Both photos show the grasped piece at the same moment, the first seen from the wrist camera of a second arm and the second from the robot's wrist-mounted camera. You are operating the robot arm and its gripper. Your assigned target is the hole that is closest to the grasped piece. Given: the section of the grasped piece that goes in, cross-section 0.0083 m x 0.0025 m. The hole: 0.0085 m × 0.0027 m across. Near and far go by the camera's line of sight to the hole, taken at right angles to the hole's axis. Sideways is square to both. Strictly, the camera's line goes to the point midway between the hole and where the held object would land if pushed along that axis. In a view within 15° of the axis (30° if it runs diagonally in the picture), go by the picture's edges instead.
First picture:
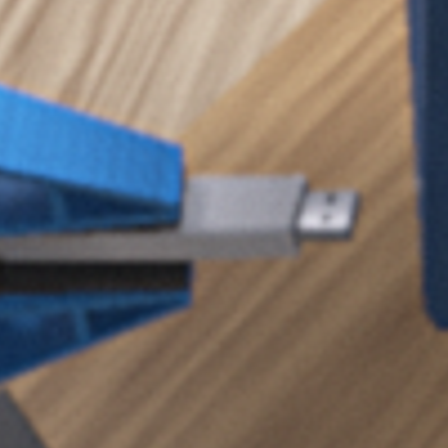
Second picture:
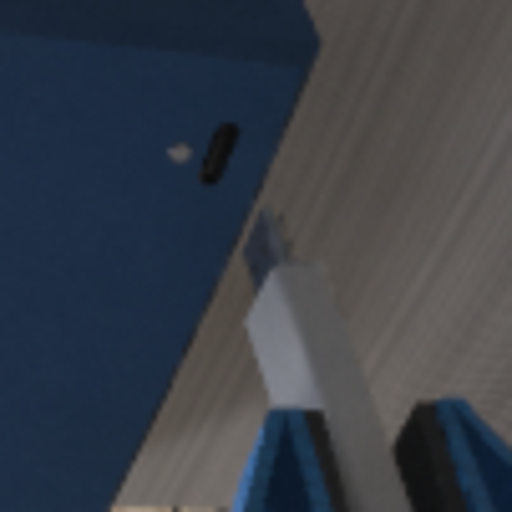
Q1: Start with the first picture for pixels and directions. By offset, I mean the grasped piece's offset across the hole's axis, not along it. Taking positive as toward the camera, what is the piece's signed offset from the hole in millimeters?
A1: -4.2 mm
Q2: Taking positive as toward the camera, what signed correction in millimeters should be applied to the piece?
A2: +4.2 mm
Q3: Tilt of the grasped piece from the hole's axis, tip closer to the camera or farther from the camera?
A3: Closer
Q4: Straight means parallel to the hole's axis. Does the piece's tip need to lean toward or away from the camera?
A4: It needs to lean away from the camera.
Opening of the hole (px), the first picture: [418, 209]
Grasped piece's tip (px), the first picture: [355, 215]
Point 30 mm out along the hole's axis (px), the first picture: [177, 217]
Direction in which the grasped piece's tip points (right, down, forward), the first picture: [0.97, -0.01, -0.25]
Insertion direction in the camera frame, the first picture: [1.00, -0.03, -0.01]
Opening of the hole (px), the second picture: [218, 155]
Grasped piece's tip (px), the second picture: [260, 230]
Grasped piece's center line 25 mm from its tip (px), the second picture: [341, 462]
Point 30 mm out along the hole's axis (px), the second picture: [283, 396]
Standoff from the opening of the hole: 0.79 cm
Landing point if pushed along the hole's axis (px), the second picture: [244, 174]
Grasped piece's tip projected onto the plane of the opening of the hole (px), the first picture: [417, 213]
